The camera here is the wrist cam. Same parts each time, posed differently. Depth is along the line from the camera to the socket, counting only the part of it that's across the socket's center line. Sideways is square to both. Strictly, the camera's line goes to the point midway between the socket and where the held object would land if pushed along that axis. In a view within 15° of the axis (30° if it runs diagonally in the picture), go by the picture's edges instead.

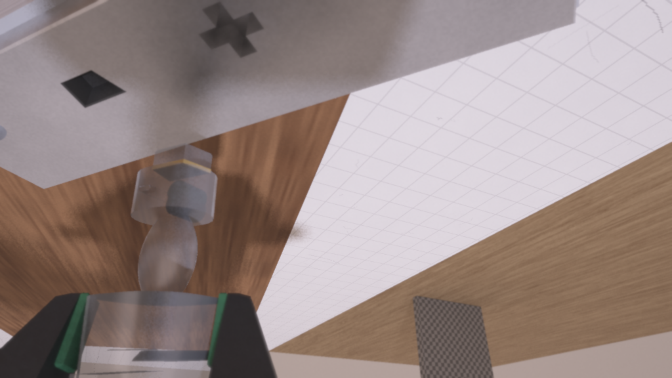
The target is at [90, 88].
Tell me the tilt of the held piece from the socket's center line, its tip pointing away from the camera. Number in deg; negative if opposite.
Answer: -8.9

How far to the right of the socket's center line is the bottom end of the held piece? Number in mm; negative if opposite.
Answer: 22.5
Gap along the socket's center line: 10.8 mm

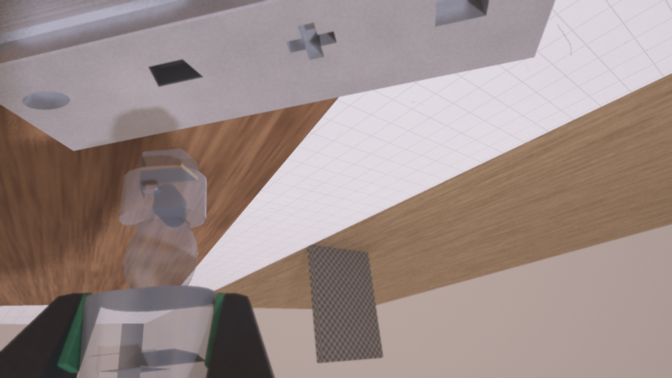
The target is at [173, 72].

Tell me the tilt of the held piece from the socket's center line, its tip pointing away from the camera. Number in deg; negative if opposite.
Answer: -0.1

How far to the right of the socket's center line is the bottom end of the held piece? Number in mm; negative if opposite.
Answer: -0.2
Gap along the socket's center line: 28.0 mm

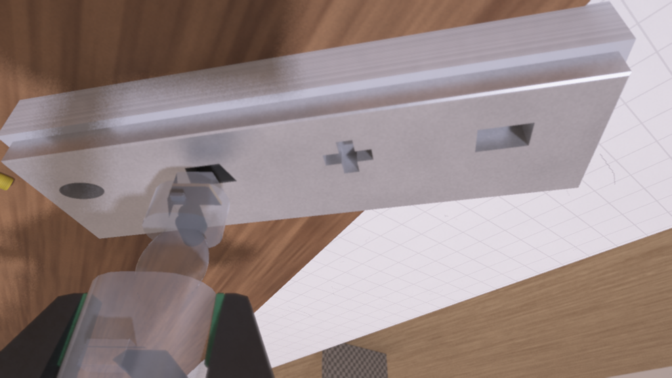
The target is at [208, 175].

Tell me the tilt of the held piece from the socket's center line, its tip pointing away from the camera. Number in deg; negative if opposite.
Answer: 4.4

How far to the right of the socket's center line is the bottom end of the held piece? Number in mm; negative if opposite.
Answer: -2.1
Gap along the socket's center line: 4.6 mm

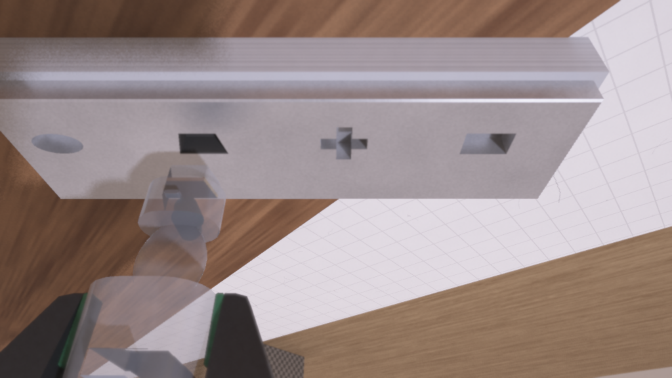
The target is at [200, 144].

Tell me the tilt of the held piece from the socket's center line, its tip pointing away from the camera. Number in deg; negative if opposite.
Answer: 0.0

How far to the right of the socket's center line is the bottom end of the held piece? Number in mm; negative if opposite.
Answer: 0.0
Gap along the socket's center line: 10.5 mm

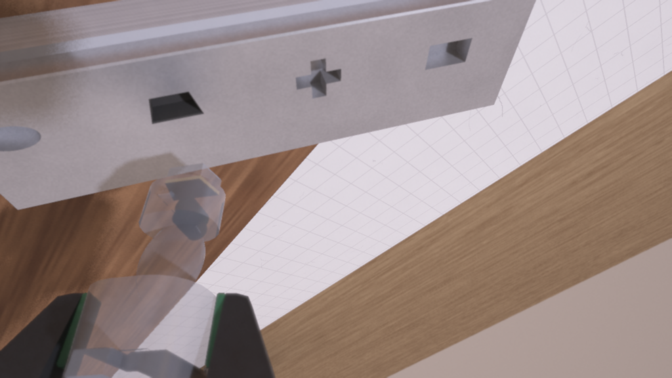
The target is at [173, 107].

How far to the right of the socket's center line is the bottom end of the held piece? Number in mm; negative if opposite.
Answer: 2.8
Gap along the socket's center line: 15.3 mm

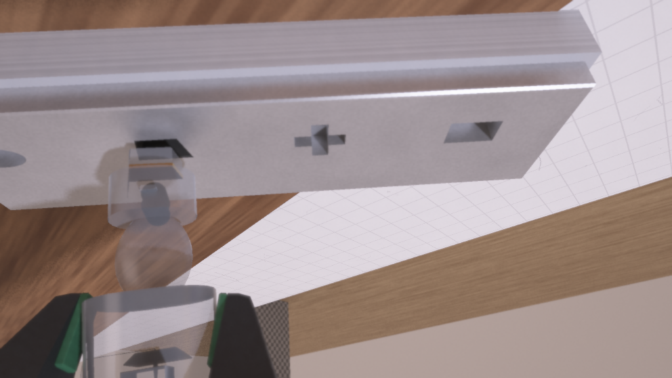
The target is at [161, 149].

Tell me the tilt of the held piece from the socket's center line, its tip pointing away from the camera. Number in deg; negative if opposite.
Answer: -5.1

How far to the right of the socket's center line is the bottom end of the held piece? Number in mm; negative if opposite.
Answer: -1.6
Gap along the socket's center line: 2.4 mm

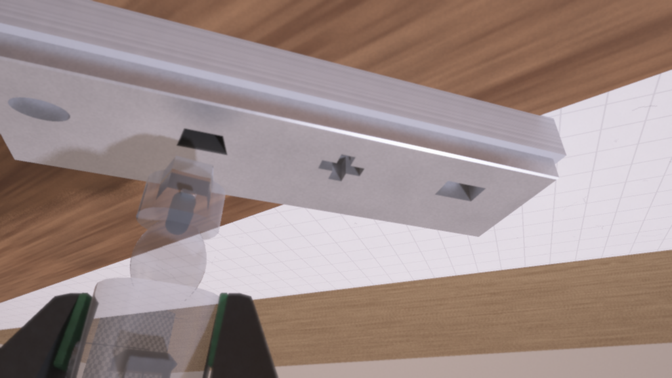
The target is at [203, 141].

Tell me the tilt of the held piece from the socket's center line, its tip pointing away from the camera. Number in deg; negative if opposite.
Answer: 0.0

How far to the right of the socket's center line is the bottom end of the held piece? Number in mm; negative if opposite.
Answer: -1.1
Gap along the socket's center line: 9.7 mm

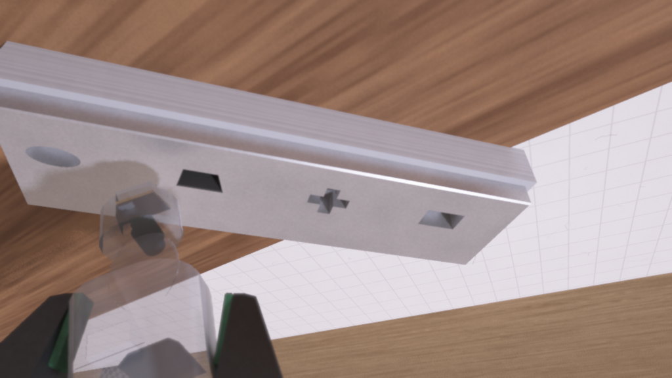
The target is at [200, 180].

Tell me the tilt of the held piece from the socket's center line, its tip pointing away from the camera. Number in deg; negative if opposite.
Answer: 15.6

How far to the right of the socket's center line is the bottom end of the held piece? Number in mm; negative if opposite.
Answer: -14.2
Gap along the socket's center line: 11.0 mm
